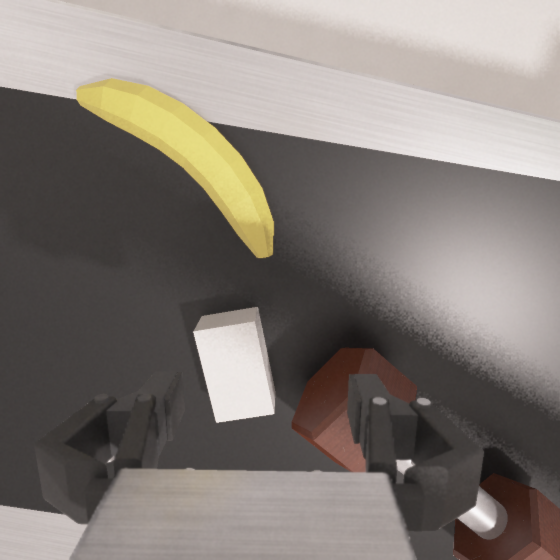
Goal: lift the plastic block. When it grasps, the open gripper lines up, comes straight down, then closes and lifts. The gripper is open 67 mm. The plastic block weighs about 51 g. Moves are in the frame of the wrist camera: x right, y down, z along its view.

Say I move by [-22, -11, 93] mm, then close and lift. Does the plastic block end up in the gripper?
Yes.
